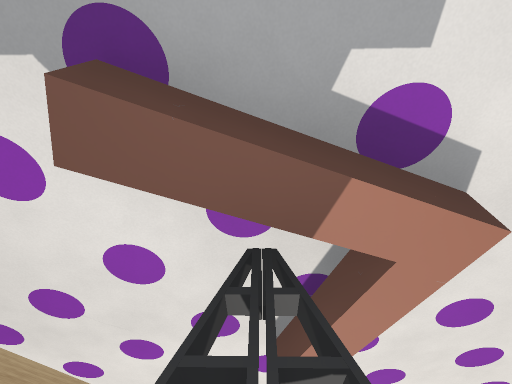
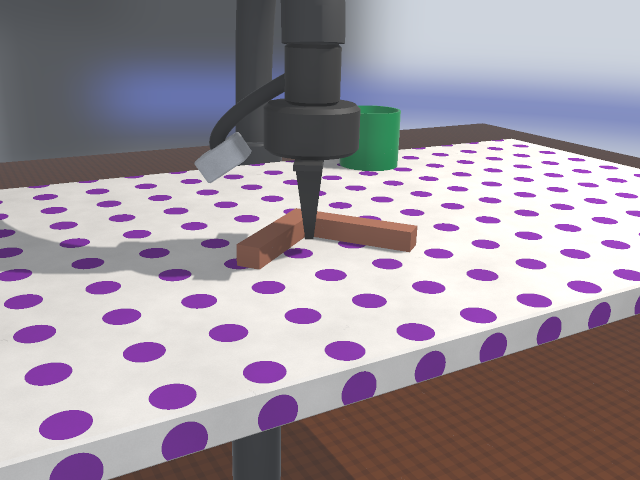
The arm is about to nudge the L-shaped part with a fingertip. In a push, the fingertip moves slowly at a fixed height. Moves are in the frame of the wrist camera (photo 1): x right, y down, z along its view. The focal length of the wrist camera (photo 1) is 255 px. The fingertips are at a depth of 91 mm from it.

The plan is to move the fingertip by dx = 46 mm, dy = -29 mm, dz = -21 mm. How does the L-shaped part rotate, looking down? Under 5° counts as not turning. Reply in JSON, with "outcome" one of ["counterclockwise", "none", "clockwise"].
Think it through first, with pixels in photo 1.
The push goes from (261, 255) to (431, 167).
In photo 1, it goes mostly right.
The center of mass is at (318, 261). Projected to the push's height, it's at (320, 268).
The push's line passes above the center of mass.
Pushing right, above the center of mass, turns it clockwise.
Answer: {"outcome": "clockwise"}

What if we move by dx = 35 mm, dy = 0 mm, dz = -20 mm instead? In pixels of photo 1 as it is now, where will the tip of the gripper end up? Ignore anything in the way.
(388, 273)

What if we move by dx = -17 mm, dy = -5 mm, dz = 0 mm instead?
(214, 240)
